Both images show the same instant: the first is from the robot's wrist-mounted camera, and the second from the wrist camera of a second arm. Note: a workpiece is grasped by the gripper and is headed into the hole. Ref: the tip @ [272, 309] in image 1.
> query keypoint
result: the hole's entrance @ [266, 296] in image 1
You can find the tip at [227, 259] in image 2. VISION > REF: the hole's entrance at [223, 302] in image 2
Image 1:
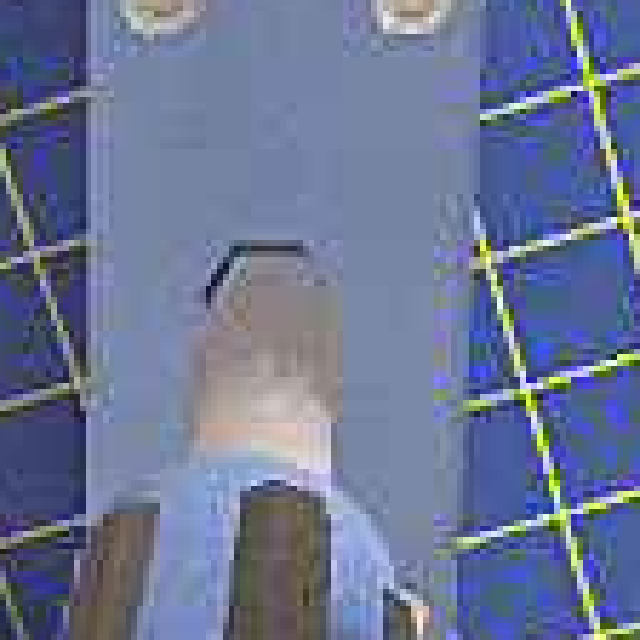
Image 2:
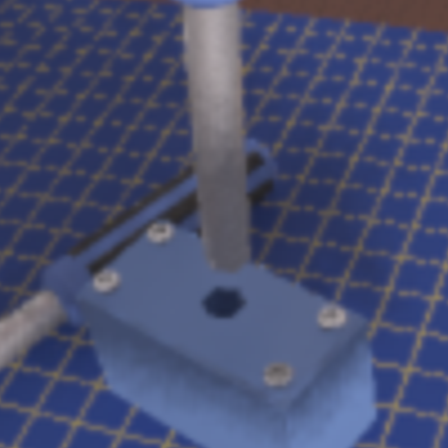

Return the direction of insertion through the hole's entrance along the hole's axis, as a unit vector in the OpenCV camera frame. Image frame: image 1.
[0.05, -0.39, 0.92]
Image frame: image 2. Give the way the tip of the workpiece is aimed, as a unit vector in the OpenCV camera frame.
[-0.03, 0.68, 0.73]
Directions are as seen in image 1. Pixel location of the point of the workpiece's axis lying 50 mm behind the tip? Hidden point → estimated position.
[246, 515]
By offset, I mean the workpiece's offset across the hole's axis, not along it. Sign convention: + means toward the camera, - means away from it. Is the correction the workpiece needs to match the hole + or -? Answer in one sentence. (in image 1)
The correction is -.
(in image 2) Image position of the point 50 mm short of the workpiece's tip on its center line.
[213, 61]
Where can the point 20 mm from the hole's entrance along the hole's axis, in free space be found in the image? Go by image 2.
[209, 236]
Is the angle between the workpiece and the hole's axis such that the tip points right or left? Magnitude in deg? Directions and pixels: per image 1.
Right, 3°
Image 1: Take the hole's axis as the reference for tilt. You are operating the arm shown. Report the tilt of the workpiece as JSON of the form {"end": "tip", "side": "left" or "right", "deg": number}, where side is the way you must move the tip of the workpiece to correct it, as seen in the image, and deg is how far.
{"end": "tip", "side": "left", "deg": 3}
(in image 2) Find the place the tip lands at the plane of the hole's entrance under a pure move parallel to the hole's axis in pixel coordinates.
[237, 309]
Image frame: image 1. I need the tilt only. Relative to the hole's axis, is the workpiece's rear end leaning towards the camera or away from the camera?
Towards
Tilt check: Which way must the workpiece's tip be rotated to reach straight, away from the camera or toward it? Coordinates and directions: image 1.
The tip must be rotated 4° toward the camera.
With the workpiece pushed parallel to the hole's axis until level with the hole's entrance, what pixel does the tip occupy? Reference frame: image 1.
[266, 247]
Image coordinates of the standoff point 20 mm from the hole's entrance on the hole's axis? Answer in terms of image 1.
[273, 381]
